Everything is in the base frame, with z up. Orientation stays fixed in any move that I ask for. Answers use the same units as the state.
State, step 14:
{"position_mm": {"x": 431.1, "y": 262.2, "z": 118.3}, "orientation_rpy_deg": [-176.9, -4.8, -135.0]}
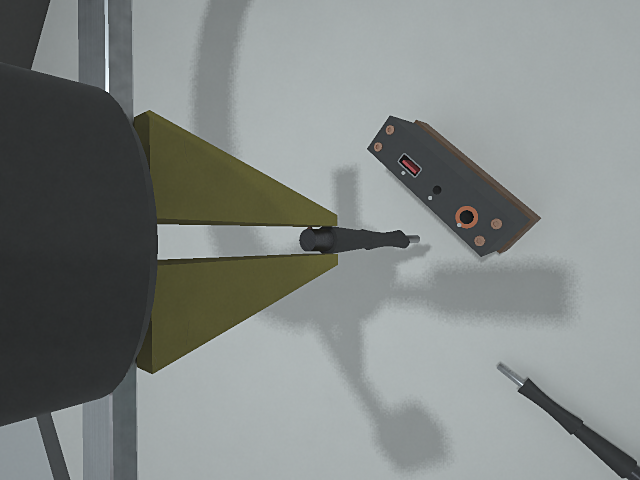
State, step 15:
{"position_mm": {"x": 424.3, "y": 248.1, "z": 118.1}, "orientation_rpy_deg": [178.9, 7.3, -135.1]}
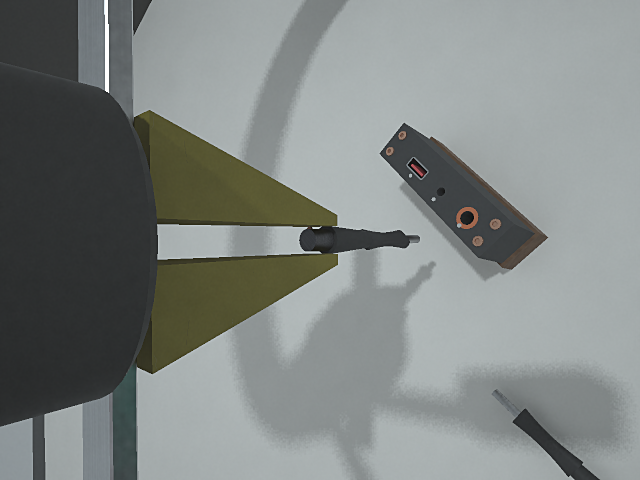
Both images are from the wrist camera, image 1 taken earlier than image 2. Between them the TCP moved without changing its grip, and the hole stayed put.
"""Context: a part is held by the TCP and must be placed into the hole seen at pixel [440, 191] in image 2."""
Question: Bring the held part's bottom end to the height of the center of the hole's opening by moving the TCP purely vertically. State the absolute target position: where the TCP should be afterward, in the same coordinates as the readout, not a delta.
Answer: {"x": 424.3, "y": 248.1, "z": 116.5}
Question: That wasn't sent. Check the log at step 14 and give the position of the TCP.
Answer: {"x": 431.1, "y": 262.2, "z": 118.3}
